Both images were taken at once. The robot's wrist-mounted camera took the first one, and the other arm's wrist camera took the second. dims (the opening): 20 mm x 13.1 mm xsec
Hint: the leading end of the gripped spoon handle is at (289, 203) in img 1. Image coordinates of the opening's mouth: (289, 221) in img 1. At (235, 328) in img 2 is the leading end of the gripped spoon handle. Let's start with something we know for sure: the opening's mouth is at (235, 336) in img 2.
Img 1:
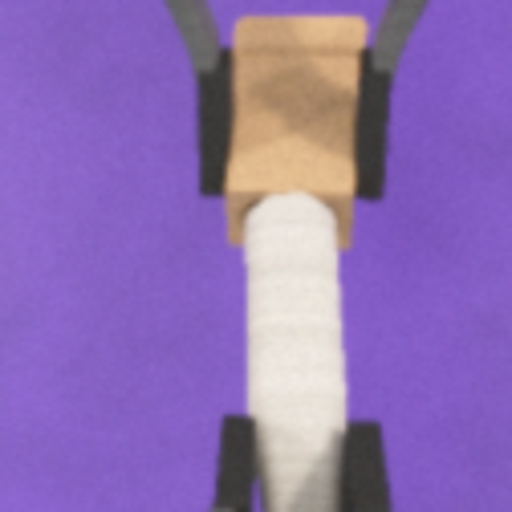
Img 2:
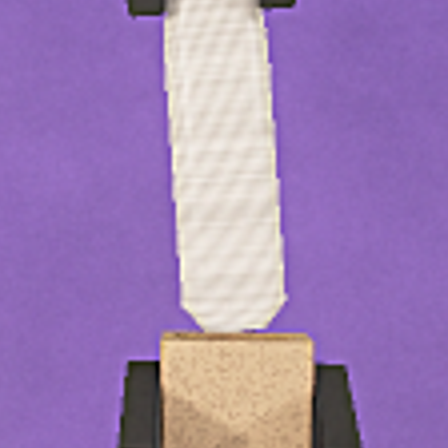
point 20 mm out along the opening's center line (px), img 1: (283, 306)
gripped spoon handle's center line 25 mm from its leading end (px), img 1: (293, 313)
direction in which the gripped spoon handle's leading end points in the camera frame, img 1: [0.05, -0.83, 0.56]
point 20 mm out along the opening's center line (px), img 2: (236, 216)
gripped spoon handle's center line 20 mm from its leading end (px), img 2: (226, 203)
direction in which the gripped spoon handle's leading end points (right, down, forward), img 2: [0.08, 1.00, 0.04]
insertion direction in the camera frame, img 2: [0.00, 1.00, 0.05]
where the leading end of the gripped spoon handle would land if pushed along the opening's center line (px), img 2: (235, 341)
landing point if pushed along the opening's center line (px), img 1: (290, 195)
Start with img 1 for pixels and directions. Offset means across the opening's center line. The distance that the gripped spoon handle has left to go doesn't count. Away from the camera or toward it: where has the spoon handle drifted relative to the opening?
Toward it
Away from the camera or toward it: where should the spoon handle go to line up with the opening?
Away from it
